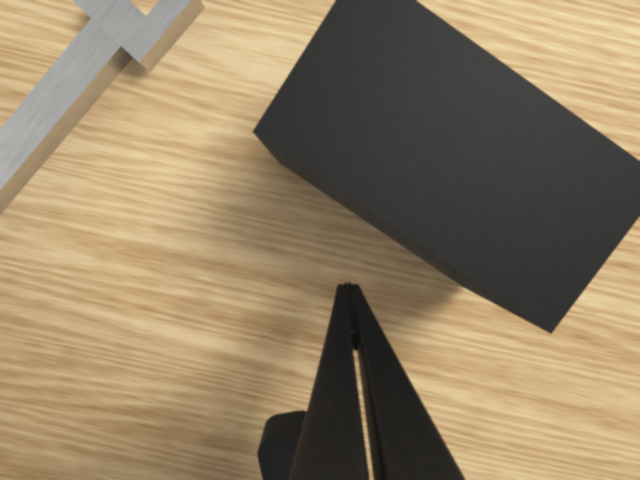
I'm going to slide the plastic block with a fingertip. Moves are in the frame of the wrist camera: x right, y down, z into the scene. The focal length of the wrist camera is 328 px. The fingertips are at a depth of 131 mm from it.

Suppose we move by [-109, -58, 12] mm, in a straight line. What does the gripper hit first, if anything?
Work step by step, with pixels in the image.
Path of the gripper's tip: [347, 290] to [94, 153]
Height above the table: 37 mm to 21 mm
Nothing is in the way.
Answer: Nothing

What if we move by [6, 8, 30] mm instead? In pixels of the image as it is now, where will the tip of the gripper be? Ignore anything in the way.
[354, 296]

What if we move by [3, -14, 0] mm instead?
[356, 255]
